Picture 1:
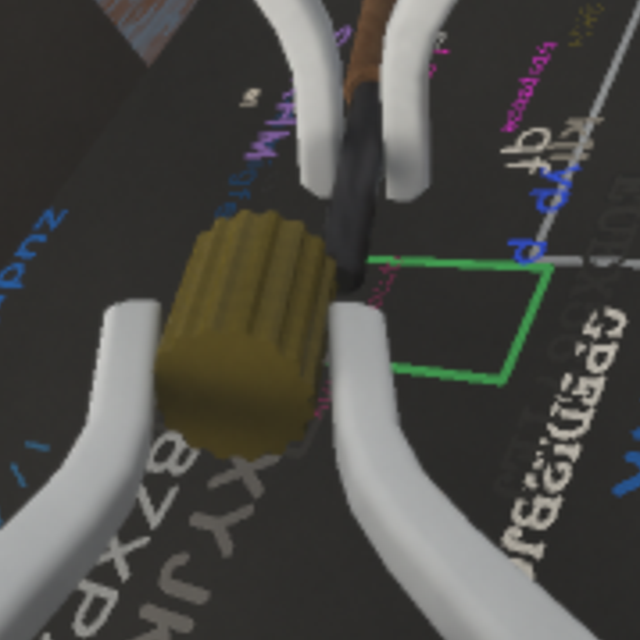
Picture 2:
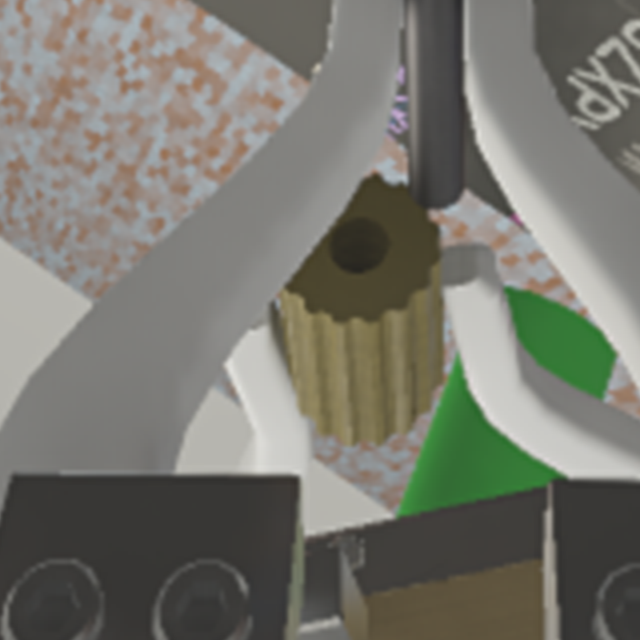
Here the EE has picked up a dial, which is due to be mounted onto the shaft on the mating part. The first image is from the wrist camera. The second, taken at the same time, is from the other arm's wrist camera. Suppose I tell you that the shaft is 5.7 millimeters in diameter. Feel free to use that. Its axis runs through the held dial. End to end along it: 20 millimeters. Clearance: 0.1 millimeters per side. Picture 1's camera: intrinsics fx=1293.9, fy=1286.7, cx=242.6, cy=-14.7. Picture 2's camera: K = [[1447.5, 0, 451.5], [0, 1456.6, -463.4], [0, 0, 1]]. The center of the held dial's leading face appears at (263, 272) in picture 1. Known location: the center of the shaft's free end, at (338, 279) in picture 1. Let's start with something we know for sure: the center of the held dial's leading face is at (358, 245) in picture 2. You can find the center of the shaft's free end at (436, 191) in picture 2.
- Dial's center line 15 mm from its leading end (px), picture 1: (239, 362)
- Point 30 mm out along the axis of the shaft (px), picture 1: (301, 482)
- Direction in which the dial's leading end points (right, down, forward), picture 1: [0.17, -0.41, 0.90]
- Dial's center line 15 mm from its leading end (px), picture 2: (365, 338)
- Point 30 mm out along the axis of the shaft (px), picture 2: (439, 367)
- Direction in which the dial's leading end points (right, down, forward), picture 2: [-0.01, -0.88, -0.48]
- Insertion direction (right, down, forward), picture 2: [-0.01, -0.87, -0.50]
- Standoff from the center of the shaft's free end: 3.5 mm
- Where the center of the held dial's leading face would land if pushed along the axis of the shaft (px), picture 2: (357, 222)
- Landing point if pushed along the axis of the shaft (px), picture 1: (268, 253)
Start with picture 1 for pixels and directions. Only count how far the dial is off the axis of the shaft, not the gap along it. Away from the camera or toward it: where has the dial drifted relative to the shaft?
Toward it
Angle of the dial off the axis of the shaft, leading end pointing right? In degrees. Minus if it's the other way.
0
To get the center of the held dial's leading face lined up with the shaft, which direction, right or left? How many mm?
8.3 mm right
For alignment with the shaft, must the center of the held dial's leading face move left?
No
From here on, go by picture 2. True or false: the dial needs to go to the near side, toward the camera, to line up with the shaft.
False
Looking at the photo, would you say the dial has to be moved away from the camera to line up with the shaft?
Yes
